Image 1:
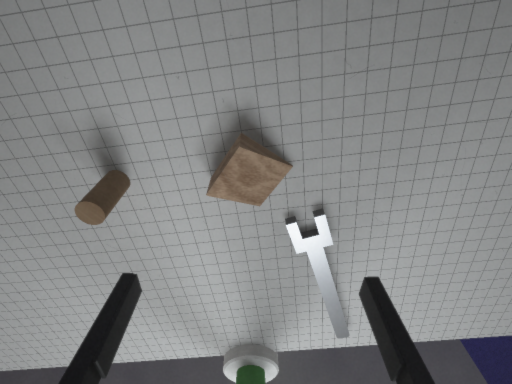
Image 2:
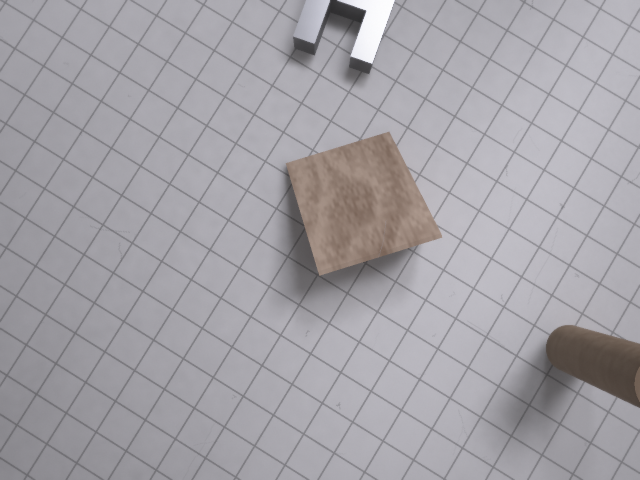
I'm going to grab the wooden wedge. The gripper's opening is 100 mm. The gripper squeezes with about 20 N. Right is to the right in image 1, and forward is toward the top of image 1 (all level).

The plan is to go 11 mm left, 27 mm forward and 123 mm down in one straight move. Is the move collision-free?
Yes
